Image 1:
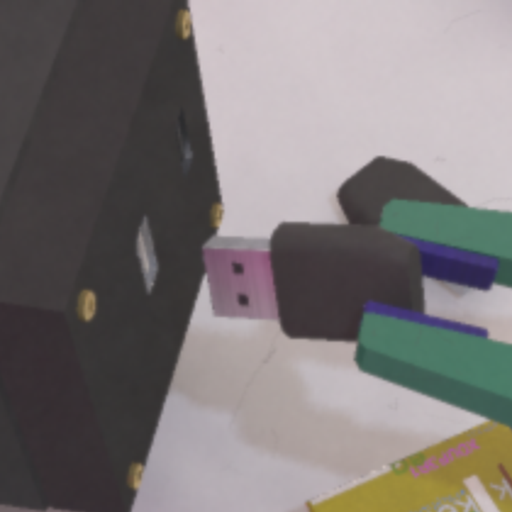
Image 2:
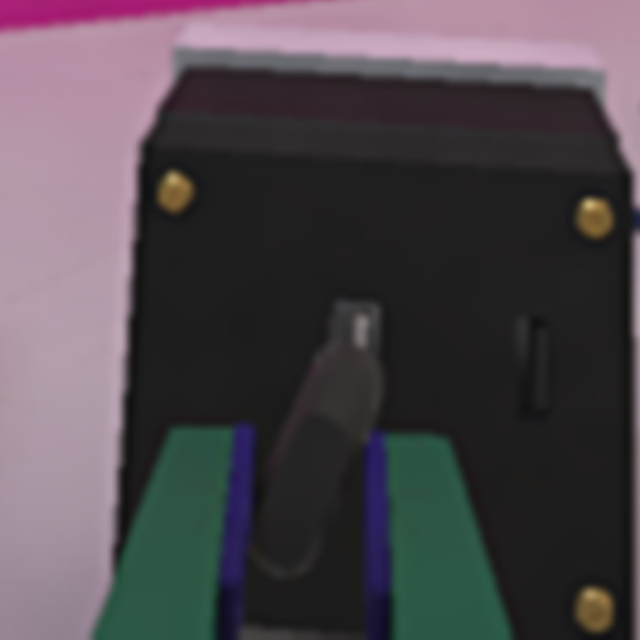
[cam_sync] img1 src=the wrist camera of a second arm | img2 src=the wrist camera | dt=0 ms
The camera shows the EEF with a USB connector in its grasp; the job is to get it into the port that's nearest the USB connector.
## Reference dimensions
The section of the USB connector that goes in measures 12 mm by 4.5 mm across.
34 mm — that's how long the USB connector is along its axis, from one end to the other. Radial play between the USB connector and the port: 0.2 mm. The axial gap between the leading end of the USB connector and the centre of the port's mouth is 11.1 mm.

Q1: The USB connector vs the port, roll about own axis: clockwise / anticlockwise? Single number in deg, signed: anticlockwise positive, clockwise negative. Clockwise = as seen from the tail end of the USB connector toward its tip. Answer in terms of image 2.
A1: -26
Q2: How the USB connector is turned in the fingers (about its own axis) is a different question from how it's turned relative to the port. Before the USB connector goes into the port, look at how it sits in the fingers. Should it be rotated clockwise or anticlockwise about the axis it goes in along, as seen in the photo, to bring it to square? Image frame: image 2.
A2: It should be rotated anticlockwise.
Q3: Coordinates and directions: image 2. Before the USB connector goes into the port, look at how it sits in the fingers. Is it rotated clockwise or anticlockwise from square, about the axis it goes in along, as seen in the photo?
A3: It's rotated clockwise from square.
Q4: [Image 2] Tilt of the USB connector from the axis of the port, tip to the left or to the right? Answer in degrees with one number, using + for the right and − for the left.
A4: +4
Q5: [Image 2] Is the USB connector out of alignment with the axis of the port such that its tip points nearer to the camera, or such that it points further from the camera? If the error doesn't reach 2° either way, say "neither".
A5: further
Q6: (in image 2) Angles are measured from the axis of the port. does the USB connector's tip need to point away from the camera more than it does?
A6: no
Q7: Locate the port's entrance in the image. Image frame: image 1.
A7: (146, 255)
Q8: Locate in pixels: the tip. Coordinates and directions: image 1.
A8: (212, 276)
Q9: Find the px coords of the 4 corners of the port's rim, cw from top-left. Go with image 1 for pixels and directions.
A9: (144, 218), (156, 268), (148, 291), (136, 241)
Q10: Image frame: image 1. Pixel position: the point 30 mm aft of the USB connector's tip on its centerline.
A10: (392, 286)
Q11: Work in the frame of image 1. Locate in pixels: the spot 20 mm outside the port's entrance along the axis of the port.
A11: (270, 274)
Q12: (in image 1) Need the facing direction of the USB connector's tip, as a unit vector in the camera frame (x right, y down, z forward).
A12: [-0.96, -0.10, 0.26]
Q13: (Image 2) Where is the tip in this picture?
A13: (334, 401)
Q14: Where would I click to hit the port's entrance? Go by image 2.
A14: (354, 358)
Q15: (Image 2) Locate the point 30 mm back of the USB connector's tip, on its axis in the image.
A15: (306, 477)
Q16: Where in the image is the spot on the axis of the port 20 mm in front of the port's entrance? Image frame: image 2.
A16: (348, 440)
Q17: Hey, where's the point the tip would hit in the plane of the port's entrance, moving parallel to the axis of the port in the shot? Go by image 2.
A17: (338, 358)
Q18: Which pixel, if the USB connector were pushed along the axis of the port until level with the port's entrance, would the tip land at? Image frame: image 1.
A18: (143, 265)
